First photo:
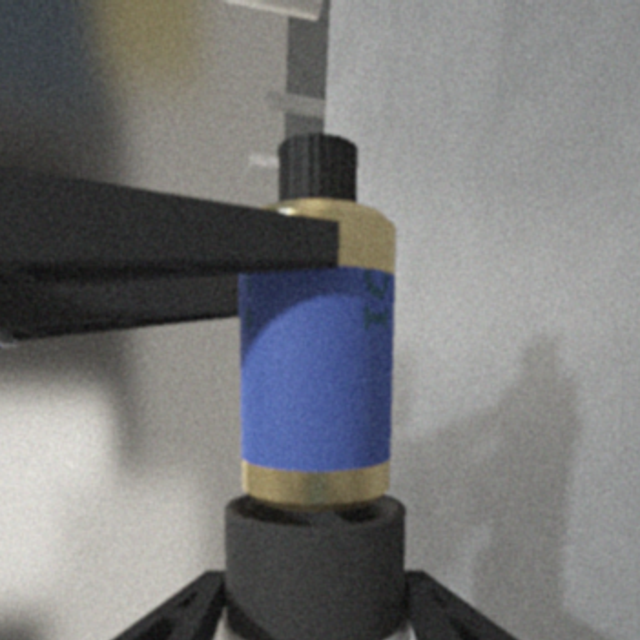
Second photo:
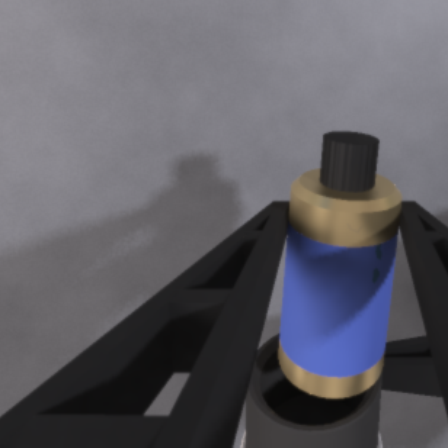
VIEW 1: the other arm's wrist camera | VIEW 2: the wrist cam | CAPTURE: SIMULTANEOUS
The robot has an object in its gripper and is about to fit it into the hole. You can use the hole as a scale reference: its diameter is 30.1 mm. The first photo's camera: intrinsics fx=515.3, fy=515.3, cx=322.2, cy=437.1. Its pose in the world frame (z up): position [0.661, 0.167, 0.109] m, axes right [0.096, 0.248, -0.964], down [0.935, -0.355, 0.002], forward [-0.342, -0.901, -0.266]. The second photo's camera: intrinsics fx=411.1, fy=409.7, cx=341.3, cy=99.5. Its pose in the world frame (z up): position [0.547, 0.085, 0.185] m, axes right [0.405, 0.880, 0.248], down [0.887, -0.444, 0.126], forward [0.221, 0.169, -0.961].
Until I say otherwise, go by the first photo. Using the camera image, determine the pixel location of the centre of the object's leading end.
[316, 493]
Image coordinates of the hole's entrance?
[315, 503]
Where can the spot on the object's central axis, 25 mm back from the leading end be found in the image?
[316, 367]
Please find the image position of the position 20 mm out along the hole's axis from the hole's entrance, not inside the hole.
[315, 407]
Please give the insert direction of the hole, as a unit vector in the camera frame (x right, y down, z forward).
[0.00, 0.99, 0.11]
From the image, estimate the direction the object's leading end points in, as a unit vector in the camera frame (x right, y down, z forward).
[-0.01, 0.99, 0.15]
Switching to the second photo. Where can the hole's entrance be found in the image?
[314, 369]
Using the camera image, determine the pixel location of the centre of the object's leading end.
[330, 359]
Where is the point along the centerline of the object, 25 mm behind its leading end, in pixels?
[338, 277]
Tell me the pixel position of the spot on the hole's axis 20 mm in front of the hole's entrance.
[317, 303]
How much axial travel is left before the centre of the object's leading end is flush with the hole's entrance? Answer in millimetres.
3 mm
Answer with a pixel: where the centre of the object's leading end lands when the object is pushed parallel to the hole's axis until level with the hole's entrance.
[330, 369]
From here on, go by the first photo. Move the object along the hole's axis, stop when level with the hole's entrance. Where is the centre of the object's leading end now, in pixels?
[316, 508]
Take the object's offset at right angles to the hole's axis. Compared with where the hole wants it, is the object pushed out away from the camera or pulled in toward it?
Pulled in
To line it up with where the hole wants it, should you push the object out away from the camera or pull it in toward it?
Push out
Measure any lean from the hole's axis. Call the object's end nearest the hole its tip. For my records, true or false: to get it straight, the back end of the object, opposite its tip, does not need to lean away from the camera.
False
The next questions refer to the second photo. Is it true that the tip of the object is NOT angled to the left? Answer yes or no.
no
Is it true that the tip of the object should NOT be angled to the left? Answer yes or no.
yes
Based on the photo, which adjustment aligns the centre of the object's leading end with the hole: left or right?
Left
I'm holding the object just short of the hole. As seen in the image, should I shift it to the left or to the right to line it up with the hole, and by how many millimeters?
To the left, 4 mm
